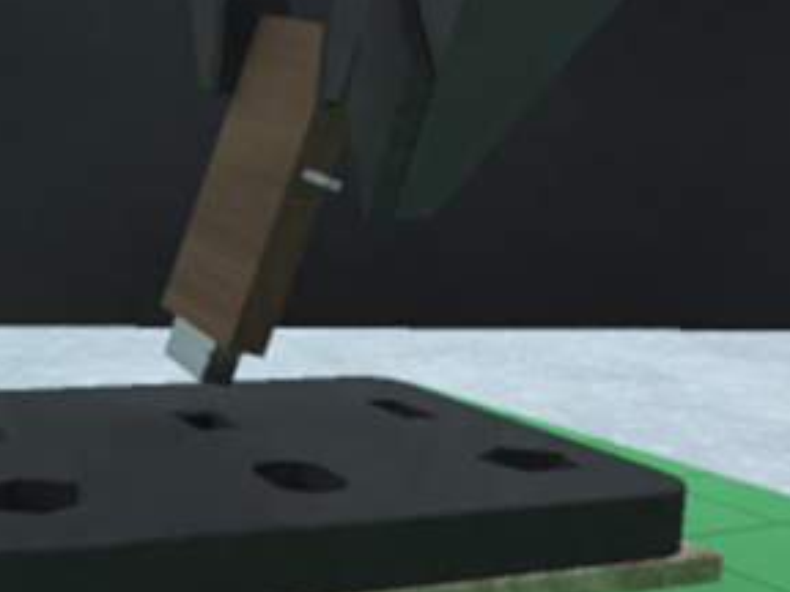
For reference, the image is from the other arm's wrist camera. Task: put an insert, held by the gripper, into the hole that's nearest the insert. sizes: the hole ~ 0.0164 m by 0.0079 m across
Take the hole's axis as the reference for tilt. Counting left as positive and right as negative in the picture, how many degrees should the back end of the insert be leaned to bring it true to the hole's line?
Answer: 18°

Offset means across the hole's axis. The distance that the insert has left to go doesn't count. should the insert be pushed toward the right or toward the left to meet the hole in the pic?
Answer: toward the right

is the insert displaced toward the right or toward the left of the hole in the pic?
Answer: toward the left

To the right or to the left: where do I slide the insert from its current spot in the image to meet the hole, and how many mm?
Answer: To the right, 2.1 mm
